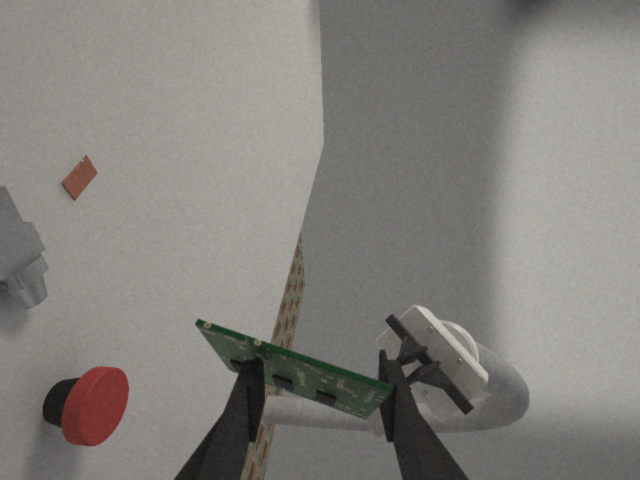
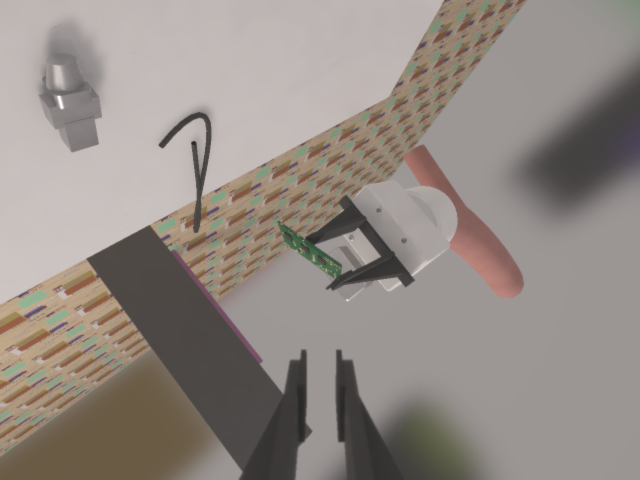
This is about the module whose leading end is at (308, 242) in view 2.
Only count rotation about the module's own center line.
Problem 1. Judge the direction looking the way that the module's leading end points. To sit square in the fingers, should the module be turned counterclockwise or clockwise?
counterclockwise
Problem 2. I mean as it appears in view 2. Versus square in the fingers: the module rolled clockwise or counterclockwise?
counterclockwise
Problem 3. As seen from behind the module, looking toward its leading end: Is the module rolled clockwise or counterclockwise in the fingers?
clockwise
